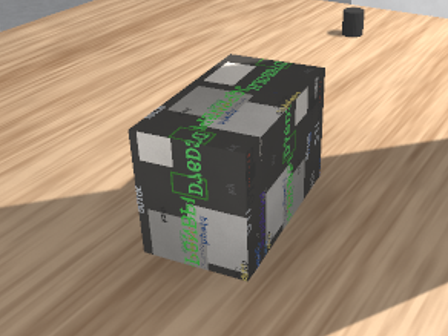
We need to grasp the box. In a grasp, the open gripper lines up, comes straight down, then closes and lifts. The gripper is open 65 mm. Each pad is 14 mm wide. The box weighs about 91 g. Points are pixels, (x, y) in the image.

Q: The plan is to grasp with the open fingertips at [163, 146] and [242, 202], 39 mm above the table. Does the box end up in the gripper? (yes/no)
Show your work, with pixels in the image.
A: Way in: a finger hits the box at [232, 151].
Answer: no
